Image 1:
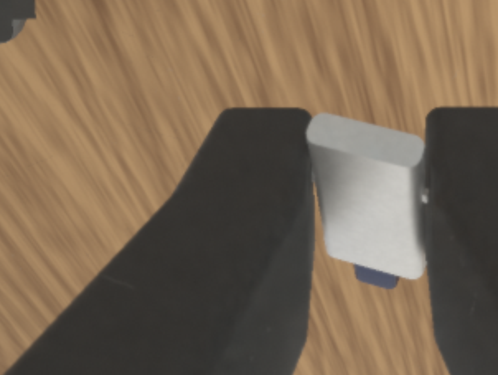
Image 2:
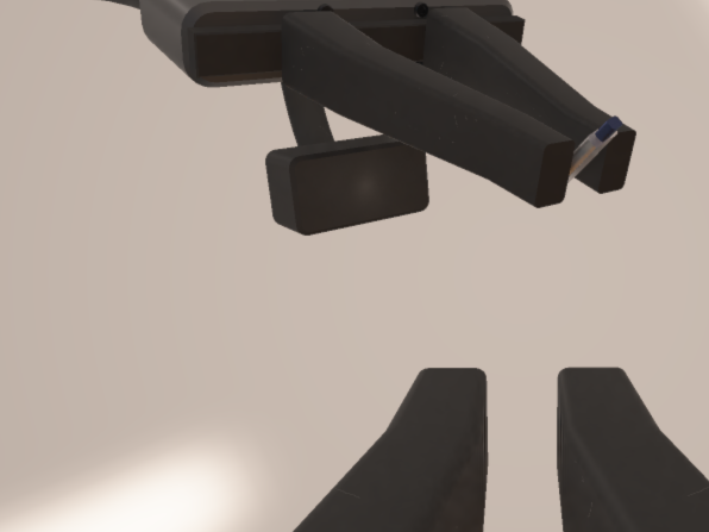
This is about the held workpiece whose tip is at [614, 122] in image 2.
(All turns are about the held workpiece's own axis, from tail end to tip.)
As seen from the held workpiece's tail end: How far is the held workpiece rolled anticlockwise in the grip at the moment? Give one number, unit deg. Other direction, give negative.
-18
